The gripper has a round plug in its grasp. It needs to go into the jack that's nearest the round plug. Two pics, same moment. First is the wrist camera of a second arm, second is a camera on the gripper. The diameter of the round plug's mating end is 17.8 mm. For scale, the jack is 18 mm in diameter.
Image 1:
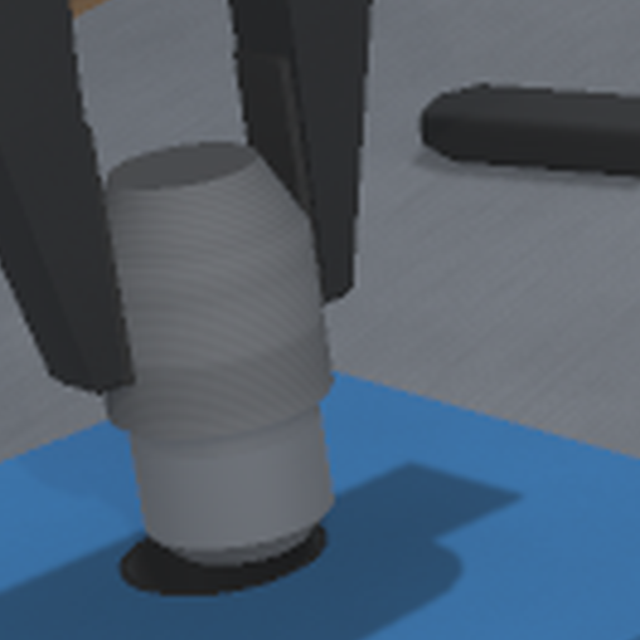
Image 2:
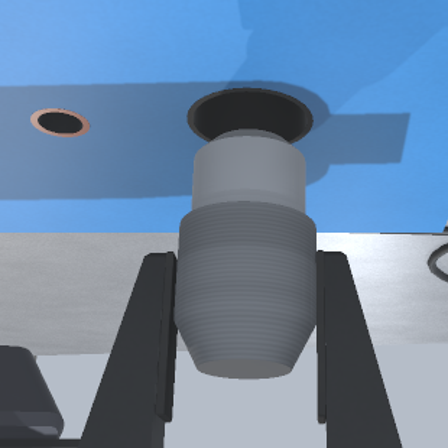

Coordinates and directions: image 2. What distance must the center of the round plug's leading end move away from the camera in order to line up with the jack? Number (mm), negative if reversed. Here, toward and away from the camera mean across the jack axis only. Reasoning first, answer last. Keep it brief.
Image 2: leading end at (250,147), jack at (250,121)
Image 1: leading end at (243,537), jack at (223,552)
Let g be the gap along the axis, d the offset away from image 2's camera, and s the offset to the right in image 2
s ≈ 0.1 mm
In image 2 it looks 4.2 mm out along the axis: 0.87 g + 0.49 d = 4.2
In image 1 it looks 1.1 mm out along the axis: 0.93 g - 0.32 d + 0.18 s = 1.1
Solving: g = 2.6 mm, d = 4.0 mm
=> -4.0
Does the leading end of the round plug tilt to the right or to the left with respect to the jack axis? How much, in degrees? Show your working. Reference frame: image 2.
Leading end at (250,147)
30 mm back along its center line: (245,329)
If it were straight, that would be at (245,329)
The difference has a component of 0.0 px to the right
At about 6.83 px/mm, that's 0.0 / 6.83 = 0.0 mm
Its back end leans asin(0.0 / 30) = 0° that way
=> 0 degrees
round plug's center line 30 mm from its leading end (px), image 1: (192,228)
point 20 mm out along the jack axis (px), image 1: (189,351)
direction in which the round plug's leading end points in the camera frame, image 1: [0.14, 0.92, 0.36]
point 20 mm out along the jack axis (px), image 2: (246,239)
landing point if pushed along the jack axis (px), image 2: (250,133)
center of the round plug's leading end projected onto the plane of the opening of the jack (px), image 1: (247,562)
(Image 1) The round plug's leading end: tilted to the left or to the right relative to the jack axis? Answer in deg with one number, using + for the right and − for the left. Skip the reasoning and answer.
0
